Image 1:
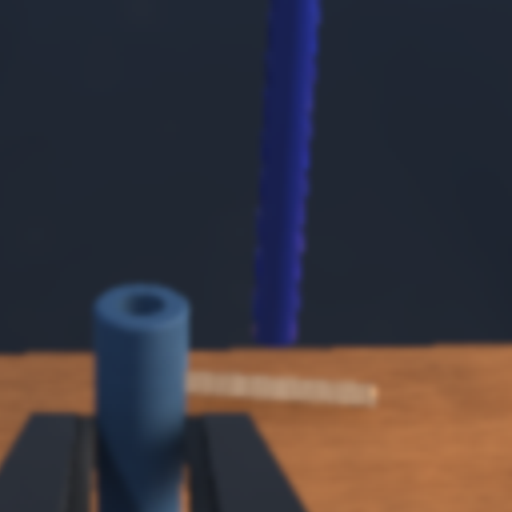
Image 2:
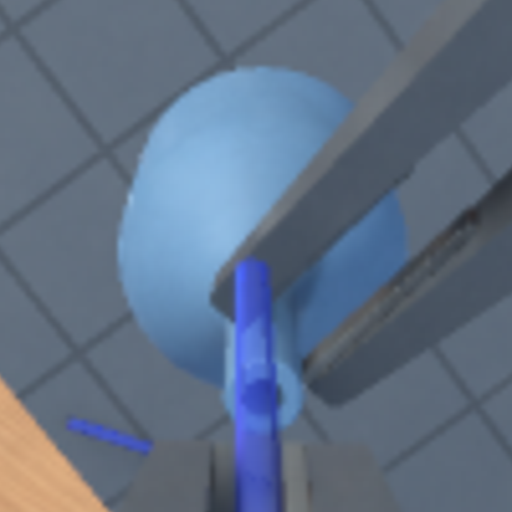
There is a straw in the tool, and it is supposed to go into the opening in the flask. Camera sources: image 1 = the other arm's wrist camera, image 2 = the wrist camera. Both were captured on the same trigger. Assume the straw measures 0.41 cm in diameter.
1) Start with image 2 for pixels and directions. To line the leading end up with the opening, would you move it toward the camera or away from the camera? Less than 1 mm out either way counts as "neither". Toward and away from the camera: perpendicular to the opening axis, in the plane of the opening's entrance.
away
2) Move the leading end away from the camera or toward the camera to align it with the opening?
away
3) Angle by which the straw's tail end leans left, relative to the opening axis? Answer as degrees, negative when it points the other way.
-1
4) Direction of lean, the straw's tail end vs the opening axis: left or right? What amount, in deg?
right, 1°
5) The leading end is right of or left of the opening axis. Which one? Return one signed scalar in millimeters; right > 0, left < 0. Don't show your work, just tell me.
-1
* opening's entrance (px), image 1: (141,304)
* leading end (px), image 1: (273,336)
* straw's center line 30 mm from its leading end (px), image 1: (292,26)
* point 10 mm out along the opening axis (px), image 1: (142,217)
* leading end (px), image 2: (252,274)
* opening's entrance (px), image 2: (263,398)
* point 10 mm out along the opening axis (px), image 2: (263,430)
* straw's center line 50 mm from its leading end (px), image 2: (257,444)
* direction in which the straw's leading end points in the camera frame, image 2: [-0.01, -0.33, 0.95]
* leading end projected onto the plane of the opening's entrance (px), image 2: (252,267)
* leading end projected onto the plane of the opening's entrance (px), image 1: (271,361)
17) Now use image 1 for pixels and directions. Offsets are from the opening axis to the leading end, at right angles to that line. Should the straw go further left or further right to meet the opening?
left
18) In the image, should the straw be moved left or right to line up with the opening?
Left
